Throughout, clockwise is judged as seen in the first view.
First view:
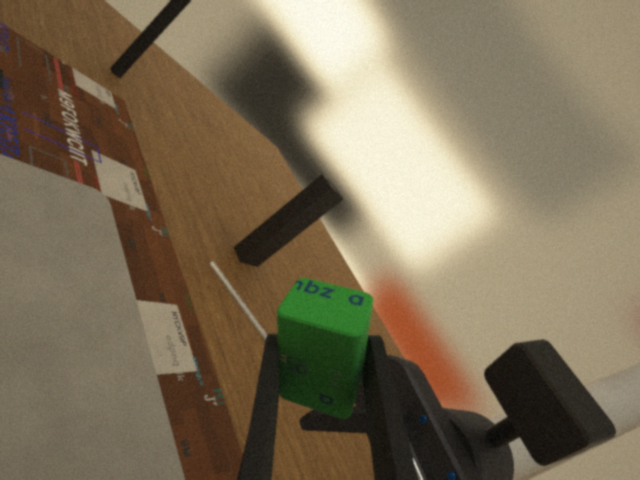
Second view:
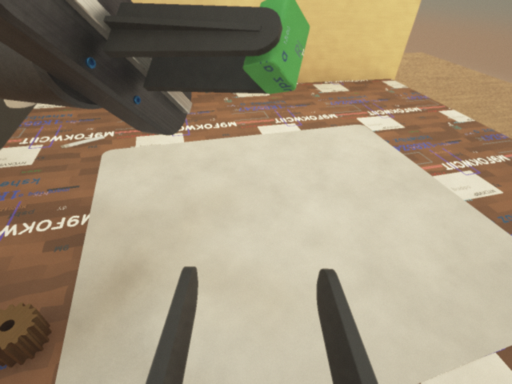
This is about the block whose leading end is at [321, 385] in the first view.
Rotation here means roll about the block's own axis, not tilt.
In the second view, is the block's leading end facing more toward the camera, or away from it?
Toward
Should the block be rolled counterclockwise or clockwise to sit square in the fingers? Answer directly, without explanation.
Counterclockwise
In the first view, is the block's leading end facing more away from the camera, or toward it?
Away
